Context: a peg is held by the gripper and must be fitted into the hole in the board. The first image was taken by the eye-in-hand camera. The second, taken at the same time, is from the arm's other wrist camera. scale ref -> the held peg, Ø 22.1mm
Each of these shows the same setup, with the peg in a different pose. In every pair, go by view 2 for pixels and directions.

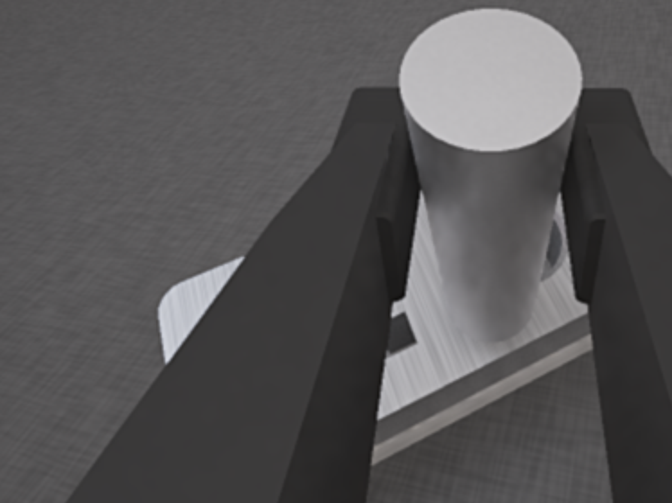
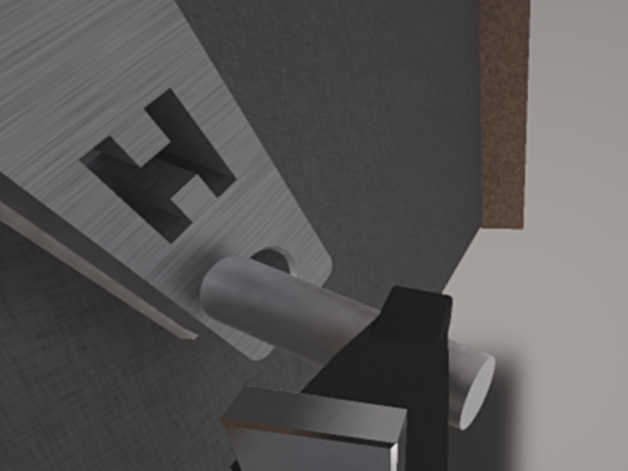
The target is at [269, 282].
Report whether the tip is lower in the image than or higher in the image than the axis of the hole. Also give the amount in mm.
Lower, 7 mm
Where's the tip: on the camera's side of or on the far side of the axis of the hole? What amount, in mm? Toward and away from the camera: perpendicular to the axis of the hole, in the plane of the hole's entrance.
Camera's side, 18 mm
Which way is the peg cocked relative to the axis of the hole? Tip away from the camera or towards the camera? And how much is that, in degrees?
0 degrees

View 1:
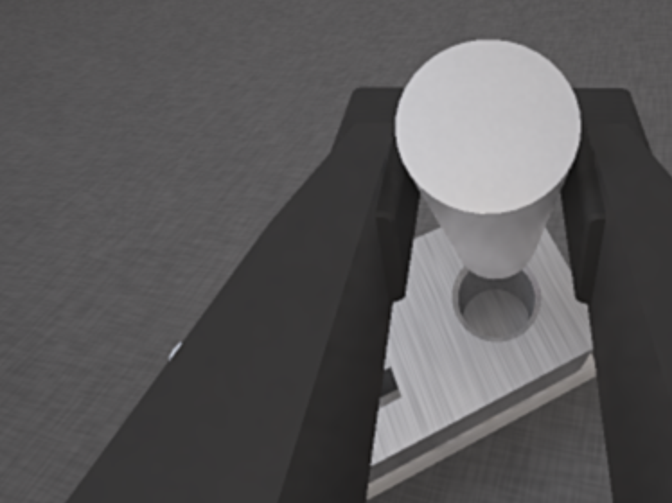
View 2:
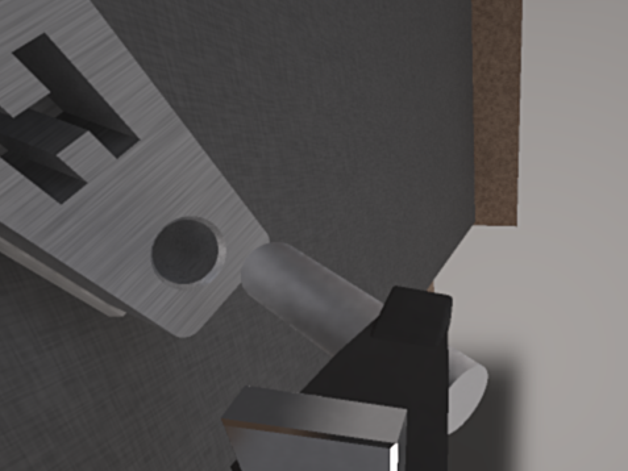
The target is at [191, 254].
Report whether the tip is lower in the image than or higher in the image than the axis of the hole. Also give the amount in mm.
Higher, 5 mm
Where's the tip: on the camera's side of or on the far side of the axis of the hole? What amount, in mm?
Far side, 4 mm
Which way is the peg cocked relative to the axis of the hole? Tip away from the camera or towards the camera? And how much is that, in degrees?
Away, 11 degrees

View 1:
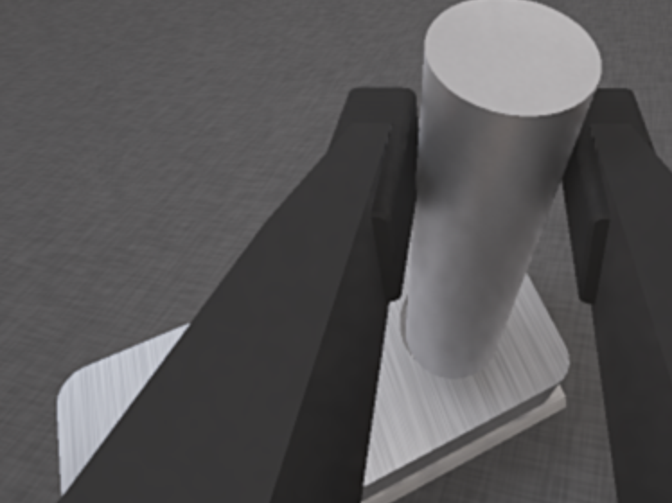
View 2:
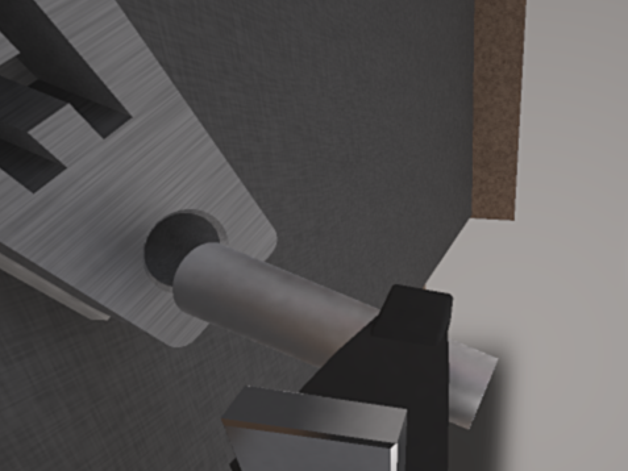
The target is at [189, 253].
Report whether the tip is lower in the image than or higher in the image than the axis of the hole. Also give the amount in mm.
Lower, 5 mm
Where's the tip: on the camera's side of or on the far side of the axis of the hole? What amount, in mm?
Camera's side, 3 mm
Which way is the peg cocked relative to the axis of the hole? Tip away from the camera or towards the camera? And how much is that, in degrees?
Towards, 9 degrees
